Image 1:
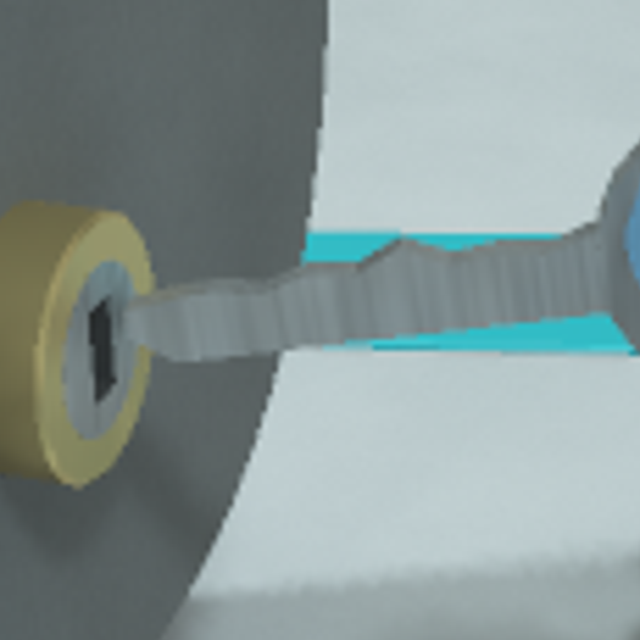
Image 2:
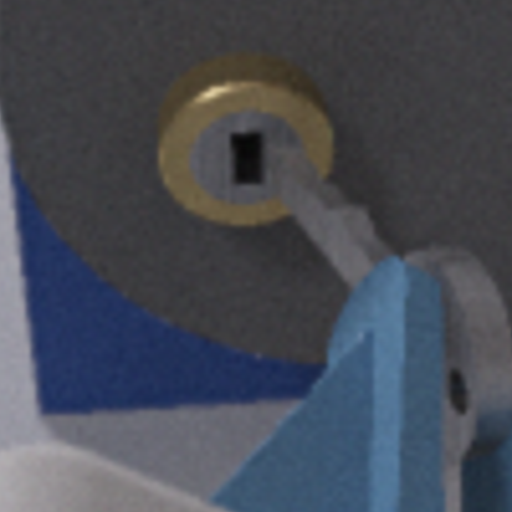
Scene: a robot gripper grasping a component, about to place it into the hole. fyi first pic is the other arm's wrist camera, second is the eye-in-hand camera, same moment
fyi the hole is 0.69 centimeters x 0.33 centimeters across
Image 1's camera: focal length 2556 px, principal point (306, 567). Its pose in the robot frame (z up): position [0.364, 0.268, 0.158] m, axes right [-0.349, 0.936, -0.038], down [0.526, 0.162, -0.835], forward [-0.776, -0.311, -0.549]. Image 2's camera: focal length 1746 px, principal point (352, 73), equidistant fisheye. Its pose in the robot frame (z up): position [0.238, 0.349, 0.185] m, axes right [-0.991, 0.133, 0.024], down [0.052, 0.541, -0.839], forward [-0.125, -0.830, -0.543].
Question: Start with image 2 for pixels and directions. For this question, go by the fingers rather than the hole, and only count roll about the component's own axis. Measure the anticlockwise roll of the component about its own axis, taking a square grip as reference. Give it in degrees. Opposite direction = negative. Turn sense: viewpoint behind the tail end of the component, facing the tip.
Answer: 30.1
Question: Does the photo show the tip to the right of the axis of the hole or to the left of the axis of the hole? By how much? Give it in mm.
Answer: Right, 3 mm
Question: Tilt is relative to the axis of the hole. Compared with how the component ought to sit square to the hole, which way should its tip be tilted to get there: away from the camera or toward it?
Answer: Toward it
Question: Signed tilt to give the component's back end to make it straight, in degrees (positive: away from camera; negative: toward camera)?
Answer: +6.2°
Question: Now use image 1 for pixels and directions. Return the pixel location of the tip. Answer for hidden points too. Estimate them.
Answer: (129, 318)
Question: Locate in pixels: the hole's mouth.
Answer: (101, 350)
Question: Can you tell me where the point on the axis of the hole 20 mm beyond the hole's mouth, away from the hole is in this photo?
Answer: (381, 391)
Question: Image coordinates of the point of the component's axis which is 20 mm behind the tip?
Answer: (418, 283)
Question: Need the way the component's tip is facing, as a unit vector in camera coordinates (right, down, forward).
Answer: [-0.98, 0.10, 0.17]
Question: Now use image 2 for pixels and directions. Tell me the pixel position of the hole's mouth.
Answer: (247, 158)
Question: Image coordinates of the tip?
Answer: (279, 153)
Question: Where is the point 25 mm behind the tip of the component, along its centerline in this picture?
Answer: (374, 266)
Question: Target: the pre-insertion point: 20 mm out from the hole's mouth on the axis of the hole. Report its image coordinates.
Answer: (264, 277)
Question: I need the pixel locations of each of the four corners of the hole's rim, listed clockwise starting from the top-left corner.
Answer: (231, 132), (262, 130), (263, 183), (232, 185)
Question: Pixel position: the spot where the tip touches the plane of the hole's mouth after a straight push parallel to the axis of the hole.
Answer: (279, 150)
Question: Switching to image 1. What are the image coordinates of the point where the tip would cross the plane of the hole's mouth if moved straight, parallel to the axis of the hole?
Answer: (120, 317)
